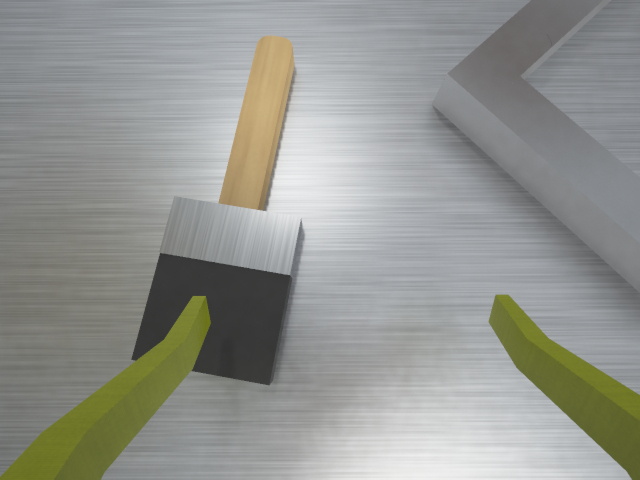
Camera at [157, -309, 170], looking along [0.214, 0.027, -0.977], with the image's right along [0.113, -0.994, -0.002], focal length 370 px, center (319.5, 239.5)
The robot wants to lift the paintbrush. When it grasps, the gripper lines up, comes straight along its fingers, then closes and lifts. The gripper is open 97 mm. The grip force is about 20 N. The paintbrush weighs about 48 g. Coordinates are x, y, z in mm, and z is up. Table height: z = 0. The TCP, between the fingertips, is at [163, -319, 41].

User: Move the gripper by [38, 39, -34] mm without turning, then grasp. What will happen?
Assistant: It's held firmly, and lifts cleanly.

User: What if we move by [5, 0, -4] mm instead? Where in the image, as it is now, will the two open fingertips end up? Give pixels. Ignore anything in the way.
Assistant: [213, 296] and [487, 294]

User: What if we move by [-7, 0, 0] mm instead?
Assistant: [204, 331] and [491, 329]
